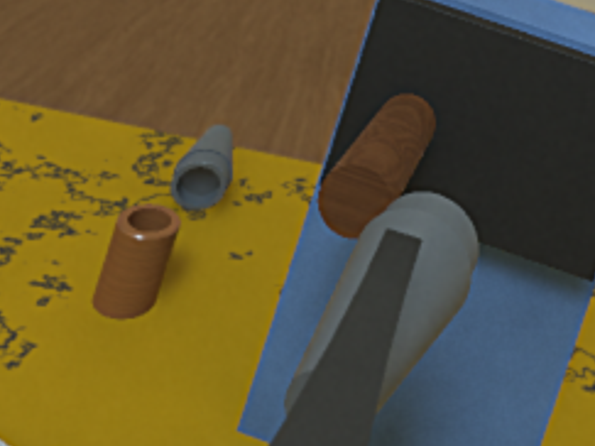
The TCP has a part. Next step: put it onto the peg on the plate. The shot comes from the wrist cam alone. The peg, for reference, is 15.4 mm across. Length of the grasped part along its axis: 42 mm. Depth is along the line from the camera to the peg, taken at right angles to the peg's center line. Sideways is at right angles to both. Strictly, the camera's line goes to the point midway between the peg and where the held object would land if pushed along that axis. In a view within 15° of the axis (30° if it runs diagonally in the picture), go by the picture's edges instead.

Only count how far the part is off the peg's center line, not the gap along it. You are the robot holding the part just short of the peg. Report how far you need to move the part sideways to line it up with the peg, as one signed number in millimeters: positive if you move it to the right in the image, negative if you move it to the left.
-16.7 mm
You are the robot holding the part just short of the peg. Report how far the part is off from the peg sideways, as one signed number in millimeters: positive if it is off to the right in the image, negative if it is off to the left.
+16.7 mm
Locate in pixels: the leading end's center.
[427, 243]
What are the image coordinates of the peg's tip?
[354, 202]
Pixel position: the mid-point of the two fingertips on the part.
[382, 302]
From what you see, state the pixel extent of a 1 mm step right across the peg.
4.9
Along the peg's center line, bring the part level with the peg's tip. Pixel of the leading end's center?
[435, 224]
